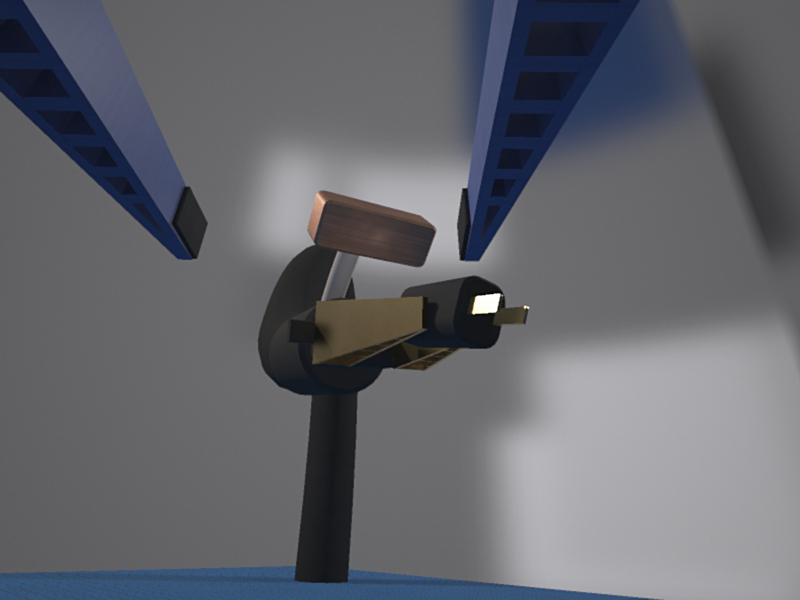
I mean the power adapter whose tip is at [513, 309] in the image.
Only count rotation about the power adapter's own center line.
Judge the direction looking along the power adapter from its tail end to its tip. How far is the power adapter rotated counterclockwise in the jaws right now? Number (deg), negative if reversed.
12

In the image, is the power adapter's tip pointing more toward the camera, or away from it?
Toward

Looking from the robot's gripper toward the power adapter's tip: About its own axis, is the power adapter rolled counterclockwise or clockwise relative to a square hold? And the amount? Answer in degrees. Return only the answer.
12 degrees counterclockwise

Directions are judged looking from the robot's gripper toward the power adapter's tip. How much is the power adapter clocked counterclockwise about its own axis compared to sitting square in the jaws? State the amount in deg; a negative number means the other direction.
12

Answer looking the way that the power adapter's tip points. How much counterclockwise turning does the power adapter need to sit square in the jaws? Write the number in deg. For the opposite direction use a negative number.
-12
